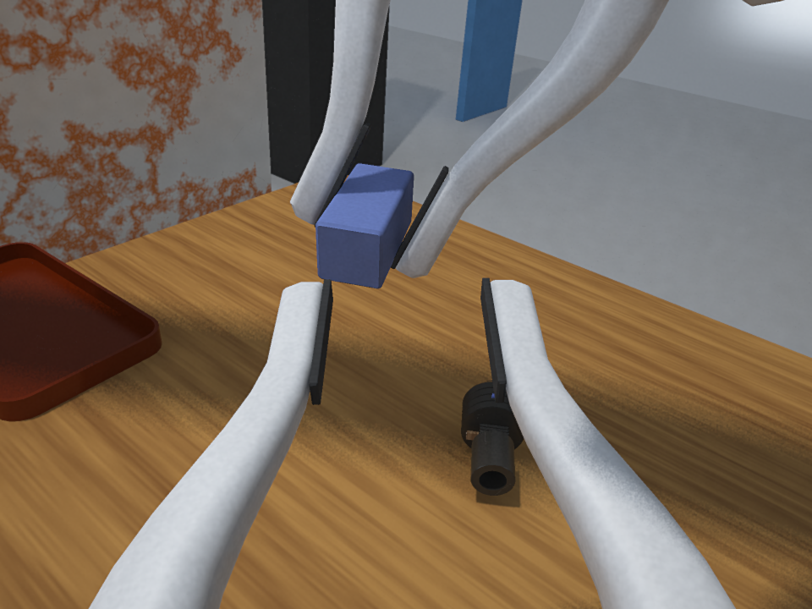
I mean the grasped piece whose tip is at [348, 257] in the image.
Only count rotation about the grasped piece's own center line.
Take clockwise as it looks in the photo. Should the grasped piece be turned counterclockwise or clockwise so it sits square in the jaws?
clockwise
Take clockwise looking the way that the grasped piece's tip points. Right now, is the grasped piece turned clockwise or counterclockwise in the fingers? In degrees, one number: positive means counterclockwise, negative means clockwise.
-23
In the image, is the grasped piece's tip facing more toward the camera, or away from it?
toward
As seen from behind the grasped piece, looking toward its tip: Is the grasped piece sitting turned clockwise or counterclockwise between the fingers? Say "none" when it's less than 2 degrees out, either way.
clockwise
